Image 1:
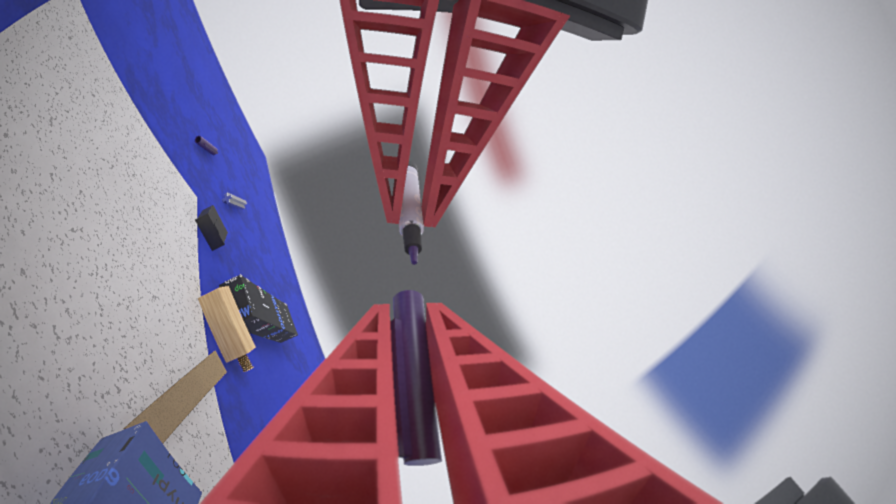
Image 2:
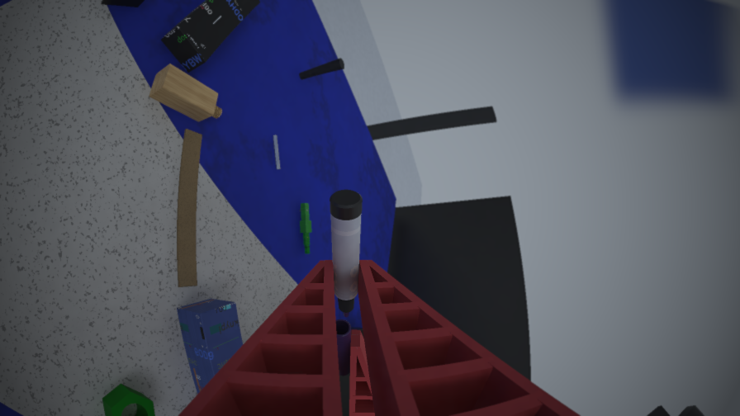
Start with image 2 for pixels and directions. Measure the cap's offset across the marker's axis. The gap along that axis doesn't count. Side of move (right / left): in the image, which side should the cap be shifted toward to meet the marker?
Right
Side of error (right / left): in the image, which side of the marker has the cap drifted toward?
Left
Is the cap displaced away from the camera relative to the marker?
Yes
